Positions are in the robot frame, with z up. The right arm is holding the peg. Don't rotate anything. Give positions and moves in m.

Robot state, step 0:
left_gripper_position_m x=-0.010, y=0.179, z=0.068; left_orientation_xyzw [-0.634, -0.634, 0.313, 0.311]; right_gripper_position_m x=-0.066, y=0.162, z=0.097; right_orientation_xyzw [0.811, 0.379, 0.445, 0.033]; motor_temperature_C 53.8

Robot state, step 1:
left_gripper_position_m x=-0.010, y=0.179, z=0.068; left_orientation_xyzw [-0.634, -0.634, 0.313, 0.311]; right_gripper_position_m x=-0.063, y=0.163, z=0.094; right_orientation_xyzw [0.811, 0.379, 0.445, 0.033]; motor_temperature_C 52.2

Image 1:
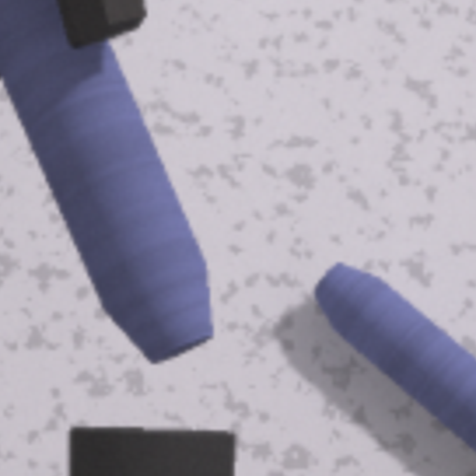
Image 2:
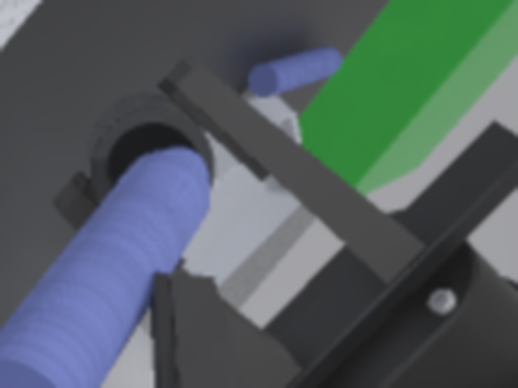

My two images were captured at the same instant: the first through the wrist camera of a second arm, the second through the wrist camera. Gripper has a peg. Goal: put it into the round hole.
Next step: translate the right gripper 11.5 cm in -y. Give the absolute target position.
x=-0.063, y=0.048, z=0.094
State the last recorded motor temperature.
52.2 C
